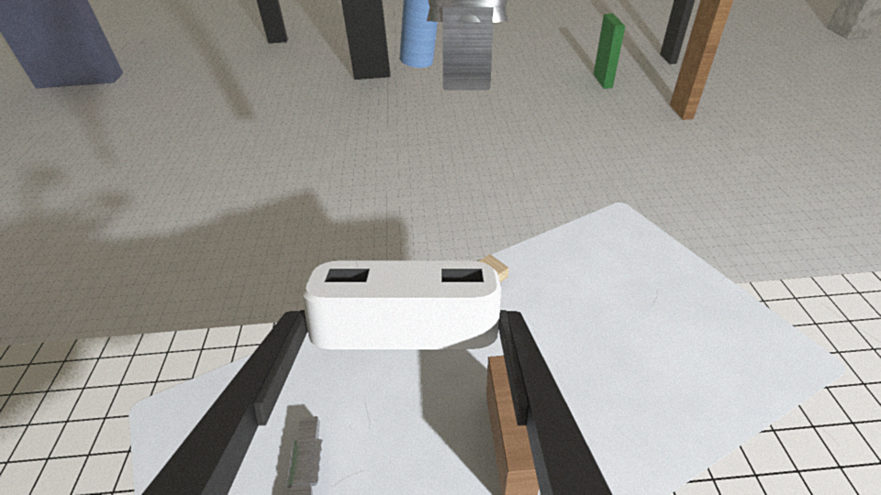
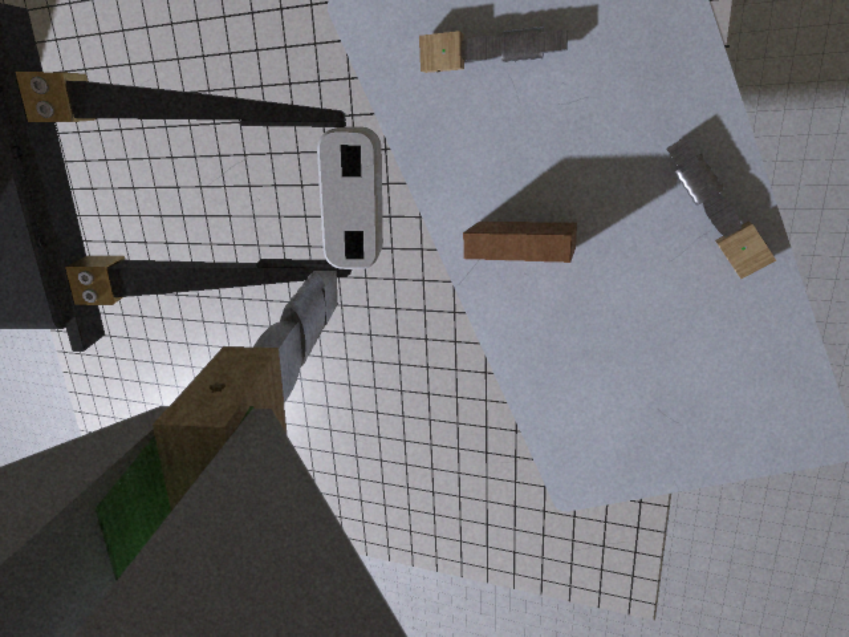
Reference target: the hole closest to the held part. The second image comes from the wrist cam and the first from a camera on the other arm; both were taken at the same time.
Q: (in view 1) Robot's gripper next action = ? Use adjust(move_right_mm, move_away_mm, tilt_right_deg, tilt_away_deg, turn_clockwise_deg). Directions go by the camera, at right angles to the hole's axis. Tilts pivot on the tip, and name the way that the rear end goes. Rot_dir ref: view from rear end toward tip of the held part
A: adjust(0.1, 0.1, 0, 0, 0)

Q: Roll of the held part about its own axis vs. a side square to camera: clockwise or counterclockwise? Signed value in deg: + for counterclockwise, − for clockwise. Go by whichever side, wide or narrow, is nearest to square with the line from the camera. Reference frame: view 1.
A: 3
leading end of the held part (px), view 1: [465, 87]
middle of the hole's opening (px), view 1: [462, 275]
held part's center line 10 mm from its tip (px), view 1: [466, 42]
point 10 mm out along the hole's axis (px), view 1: [463, 243]
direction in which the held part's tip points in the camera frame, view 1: [0.00, 0.89, 0.45]
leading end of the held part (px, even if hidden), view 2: [326, 286]
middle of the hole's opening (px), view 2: [354, 245]
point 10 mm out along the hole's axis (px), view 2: [349, 252]
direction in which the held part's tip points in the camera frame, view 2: [0.05, -0.39, 0.92]
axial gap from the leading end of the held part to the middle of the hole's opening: 51.4 mm
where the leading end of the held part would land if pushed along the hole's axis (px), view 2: [353, 244]
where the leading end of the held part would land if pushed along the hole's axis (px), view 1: [461, 275]
